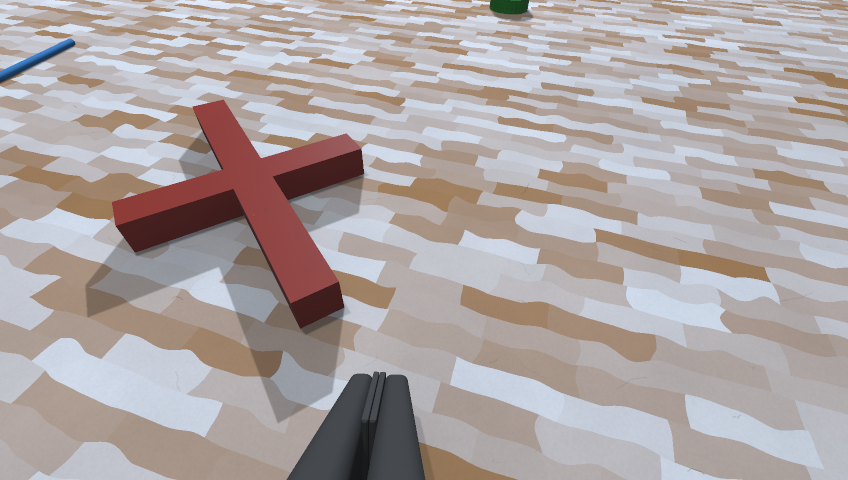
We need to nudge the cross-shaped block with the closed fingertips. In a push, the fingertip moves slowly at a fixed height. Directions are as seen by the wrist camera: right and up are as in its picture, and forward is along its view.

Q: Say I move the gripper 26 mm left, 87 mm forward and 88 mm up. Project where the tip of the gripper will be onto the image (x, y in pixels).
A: [344, 142]

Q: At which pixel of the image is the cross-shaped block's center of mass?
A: [252, 186]

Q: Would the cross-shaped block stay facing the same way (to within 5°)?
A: No.

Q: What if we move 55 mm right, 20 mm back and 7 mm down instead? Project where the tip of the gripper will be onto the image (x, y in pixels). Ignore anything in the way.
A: [644, 478]
